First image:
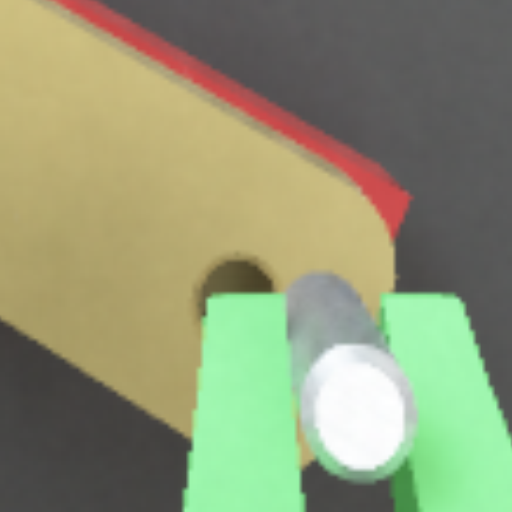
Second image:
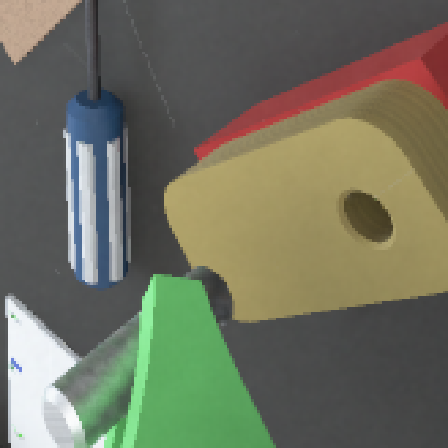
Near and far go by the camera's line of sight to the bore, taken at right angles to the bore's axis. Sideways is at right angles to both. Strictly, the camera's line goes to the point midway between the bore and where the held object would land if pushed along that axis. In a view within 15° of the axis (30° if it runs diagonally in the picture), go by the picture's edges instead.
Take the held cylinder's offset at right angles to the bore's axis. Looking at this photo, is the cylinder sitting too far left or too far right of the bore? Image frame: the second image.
It's sitting too far left.

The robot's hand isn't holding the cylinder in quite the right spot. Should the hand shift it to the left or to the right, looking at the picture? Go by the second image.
It should shift it to the right.

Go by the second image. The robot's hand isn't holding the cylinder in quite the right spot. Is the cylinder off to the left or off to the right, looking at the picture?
It's off to the left.

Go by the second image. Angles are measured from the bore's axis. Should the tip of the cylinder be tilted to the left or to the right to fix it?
The tip should be tilted to the left.

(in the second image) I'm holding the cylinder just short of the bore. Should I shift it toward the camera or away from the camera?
I should shift it away from the camera.
